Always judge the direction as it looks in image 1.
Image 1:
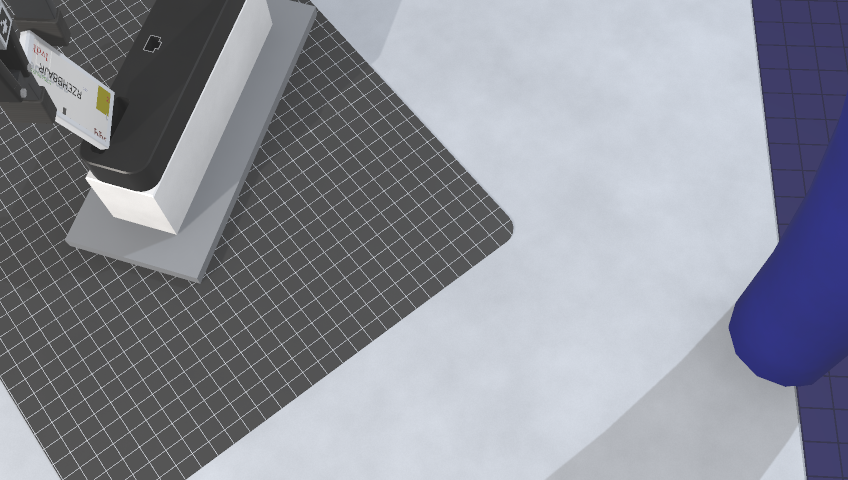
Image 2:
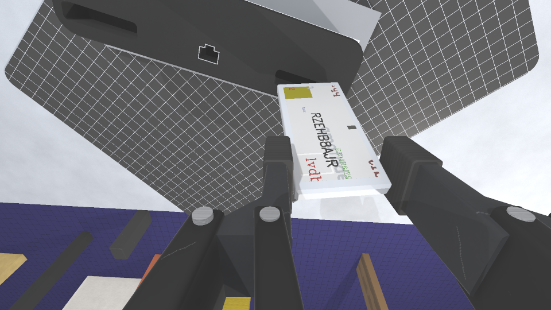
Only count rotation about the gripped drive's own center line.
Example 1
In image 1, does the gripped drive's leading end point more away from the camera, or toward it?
Away
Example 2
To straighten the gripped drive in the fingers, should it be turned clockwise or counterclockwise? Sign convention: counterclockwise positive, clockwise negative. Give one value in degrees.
0
